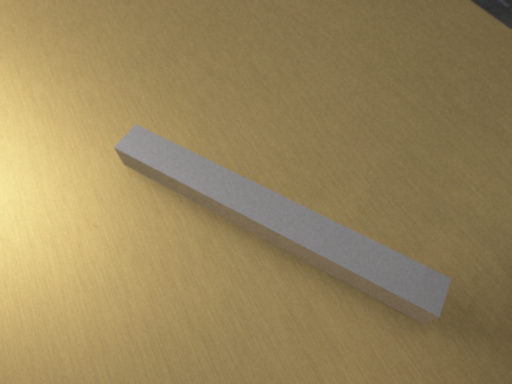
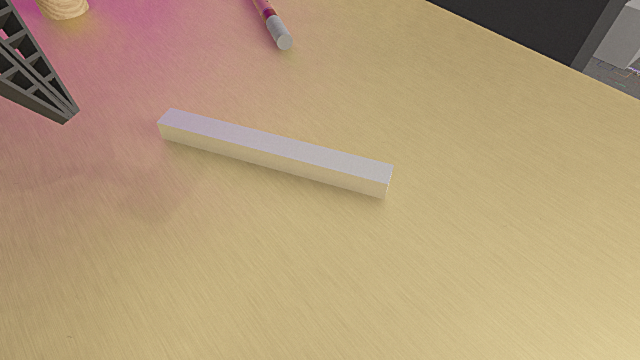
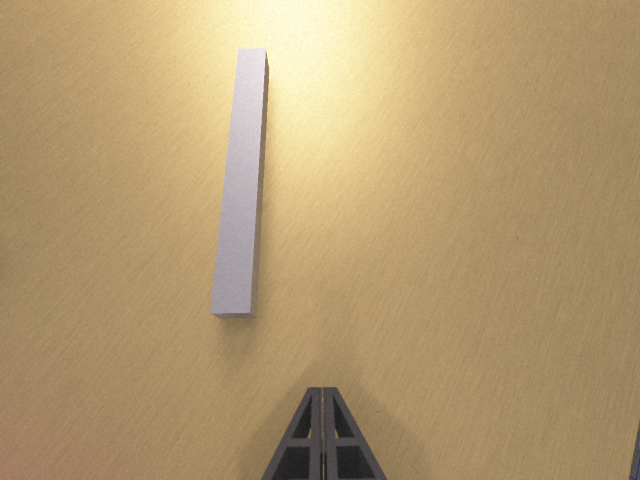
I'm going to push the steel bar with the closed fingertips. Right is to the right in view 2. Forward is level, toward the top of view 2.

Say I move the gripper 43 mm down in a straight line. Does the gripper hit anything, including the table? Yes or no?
Yes
